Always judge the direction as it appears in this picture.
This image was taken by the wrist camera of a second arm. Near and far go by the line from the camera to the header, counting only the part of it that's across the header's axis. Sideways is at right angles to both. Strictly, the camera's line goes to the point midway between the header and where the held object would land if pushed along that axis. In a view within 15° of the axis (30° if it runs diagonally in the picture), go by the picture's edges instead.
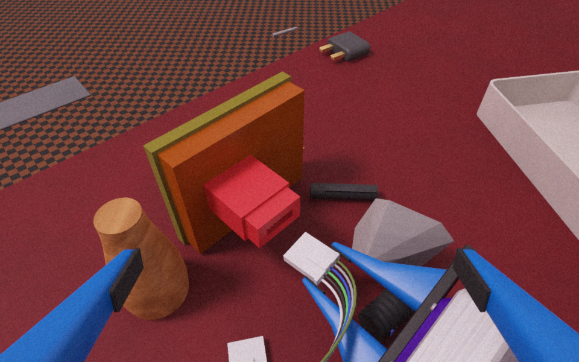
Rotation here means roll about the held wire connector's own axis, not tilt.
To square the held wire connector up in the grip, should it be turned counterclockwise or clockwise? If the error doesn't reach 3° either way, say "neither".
Counterclockwise
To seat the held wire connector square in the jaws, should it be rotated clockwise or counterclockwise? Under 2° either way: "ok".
Counterclockwise
